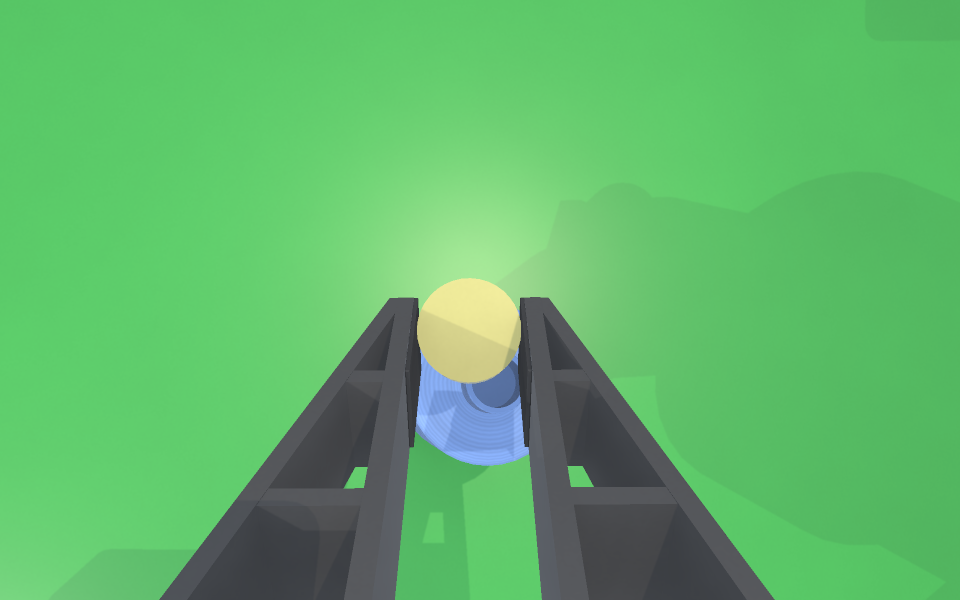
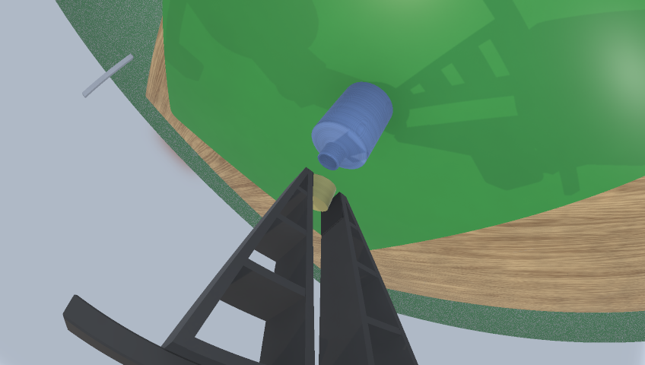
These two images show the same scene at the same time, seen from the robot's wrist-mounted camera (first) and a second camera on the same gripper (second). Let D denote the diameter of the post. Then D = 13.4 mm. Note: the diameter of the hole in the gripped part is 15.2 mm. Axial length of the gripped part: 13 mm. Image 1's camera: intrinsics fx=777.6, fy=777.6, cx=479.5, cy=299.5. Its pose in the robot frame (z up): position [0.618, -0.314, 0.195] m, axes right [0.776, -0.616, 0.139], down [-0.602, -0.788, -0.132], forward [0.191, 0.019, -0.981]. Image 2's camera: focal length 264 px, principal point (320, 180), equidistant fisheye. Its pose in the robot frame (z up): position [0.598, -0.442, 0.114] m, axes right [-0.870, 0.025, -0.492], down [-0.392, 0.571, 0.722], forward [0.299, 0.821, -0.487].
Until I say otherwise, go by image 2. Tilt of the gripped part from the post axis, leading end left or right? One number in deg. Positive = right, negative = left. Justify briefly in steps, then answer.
Leading end at (321, 183)
10 mm back along its center line: (314, 197)
If it were straight, that would be at (312, 196)
The difference has a component of 2.3 px right
At about 1.78 px/mm, that's 2.3 / 1.78 = 1.3 mm
Its tail end leans asin(1.3 / 10) = 7° that way, so its leading end points left
Answer: -7
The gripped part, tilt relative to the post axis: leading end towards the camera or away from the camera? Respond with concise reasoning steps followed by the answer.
Leading end at (321, 183)
10 mm back along its center line: (314, 197)
If it were straight, that would be at (312, 196)
The difference has a component of 0.3 px away from the camera
At about 0.76 px/mm, that's 0.3 / 0.76 = 0.4 mm
Its tail end leans asin(0.4 / 10) = 2° that way, so its leading end points towards the camera
Answer: Towards
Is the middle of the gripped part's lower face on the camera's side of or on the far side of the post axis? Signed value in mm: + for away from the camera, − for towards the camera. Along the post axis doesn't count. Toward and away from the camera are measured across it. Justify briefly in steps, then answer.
Leading end at (321, 183), post at (327, 162)
Gap along the axis ≈ 7.8 mm
Pushed straight on, it lands at (327, 173)
Its miss has a component of 9.8 px away from the camera
Scale that way ≈ 0.92 px/mm
Offset = 9.8 / 0.92 = 10.7 mm
Answer: 10.7
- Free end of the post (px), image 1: (497, 381)
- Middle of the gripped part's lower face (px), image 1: (469, 335)
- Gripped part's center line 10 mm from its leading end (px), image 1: (469, 331)
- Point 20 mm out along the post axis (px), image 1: (515, 378)
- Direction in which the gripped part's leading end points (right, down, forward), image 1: [-0.01, 0.13, 0.99]
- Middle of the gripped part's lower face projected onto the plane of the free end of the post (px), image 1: (464, 338)
